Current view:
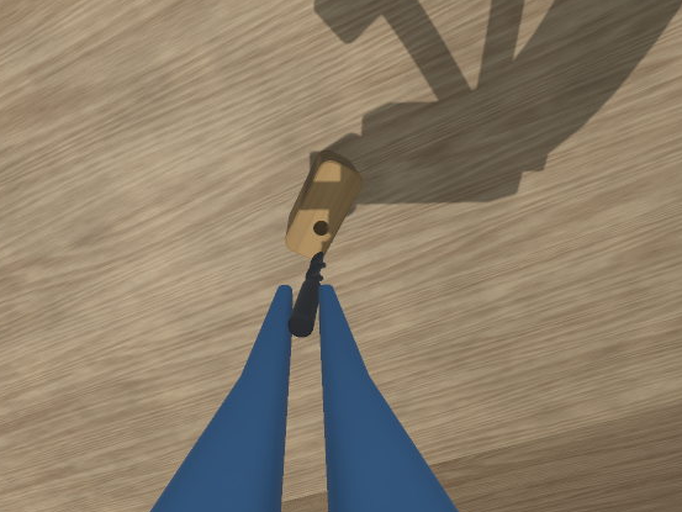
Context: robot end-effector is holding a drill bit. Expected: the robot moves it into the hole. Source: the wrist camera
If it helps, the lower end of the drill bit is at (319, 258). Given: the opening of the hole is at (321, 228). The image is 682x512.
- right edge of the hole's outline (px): (329, 227)
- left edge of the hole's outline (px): (313, 228)
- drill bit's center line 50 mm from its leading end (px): (310, 290)
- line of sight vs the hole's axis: 19.0°
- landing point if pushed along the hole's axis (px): (319, 252)
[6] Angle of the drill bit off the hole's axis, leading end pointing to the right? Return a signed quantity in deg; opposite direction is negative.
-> 5.3
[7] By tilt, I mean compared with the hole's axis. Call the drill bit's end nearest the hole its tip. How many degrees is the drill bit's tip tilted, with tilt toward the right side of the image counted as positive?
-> 5.3°
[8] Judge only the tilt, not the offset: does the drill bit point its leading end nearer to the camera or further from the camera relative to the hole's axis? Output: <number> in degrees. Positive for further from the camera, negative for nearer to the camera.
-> 9.0
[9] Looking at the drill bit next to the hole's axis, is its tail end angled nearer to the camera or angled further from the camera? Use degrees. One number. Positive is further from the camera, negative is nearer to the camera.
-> -9.0
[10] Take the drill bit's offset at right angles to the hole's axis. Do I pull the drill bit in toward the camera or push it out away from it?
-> Pull it in toward the camera, 15 mm.
